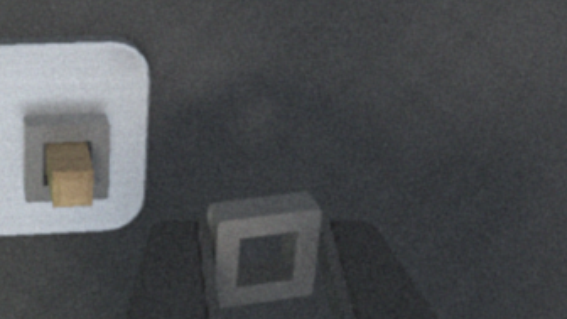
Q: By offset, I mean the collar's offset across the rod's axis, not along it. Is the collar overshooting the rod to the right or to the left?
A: right
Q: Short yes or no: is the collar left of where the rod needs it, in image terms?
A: No
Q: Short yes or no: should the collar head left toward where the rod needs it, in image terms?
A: Yes
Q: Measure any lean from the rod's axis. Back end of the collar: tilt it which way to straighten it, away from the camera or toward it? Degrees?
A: Toward the camera, 6°
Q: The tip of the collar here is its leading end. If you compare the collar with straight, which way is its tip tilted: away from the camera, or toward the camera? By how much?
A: Toward the camera, 6 degrees
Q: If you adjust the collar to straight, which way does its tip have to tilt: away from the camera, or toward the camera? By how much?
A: Away from the camera, 6 degrees
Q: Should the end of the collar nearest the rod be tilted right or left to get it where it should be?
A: right
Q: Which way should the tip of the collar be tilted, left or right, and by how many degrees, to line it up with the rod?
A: Right, 4 degrees
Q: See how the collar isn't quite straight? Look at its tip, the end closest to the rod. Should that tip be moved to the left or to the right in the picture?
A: Right
